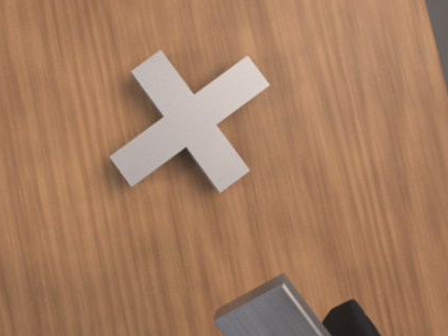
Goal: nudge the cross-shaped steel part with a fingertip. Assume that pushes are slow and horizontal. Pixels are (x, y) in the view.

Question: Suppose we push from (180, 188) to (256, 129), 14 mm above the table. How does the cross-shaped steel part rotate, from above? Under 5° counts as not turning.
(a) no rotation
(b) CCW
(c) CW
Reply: b
